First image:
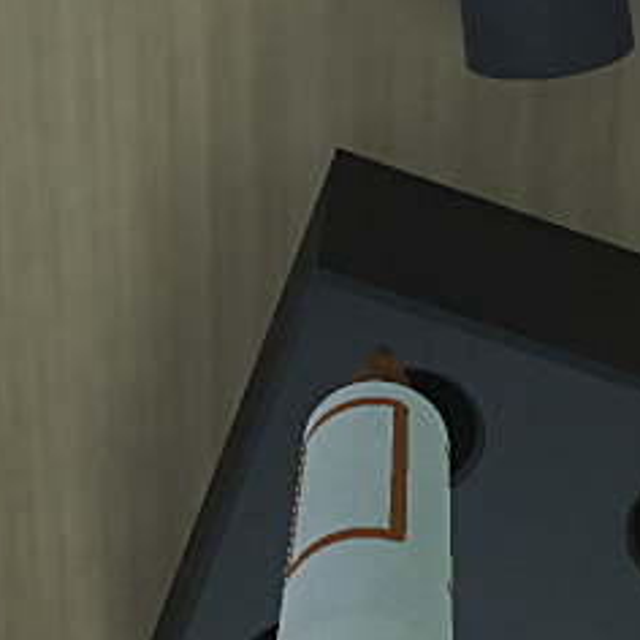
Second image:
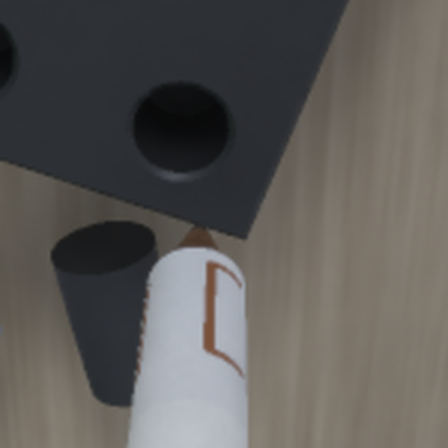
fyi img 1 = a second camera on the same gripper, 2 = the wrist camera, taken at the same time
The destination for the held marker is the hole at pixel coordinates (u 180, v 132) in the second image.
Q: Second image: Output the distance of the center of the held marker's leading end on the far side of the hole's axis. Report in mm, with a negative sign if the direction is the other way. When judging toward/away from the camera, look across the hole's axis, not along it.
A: 17.4

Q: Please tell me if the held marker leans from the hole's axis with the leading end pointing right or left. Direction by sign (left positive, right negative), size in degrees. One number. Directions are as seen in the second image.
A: -1

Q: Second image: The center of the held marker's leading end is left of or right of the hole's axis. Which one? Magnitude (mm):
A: Right, 4.7 mm
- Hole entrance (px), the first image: (410, 434)
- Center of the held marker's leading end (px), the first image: (381, 349)
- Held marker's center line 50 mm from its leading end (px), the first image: (369, 564)
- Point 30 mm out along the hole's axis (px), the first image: (404, 554)
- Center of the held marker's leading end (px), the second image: (199, 225)
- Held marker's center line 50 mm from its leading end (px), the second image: (191, 367)
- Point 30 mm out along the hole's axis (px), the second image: (175, 201)
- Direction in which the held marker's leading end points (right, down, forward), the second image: [-0.01, -0.34, 0.94]
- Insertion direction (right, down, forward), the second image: [-0.02, -0.35, 0.94]
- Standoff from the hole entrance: 7.1 mm
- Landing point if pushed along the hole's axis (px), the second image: (199, 209)
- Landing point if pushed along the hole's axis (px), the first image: (383, 325)
